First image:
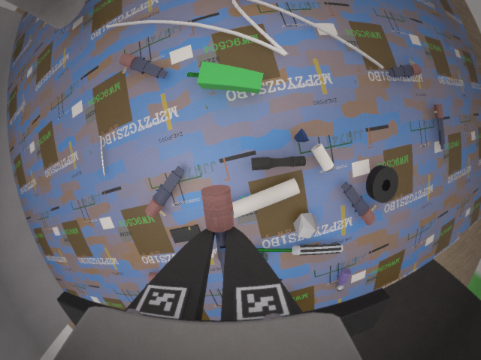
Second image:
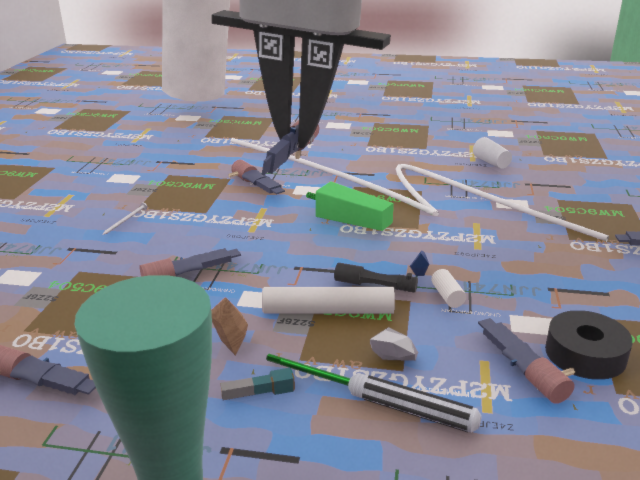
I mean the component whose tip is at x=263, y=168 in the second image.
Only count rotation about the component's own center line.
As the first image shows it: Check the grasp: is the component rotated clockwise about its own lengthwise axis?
no

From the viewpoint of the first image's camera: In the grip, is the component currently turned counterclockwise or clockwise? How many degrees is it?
counterclockwise, 8 degrees
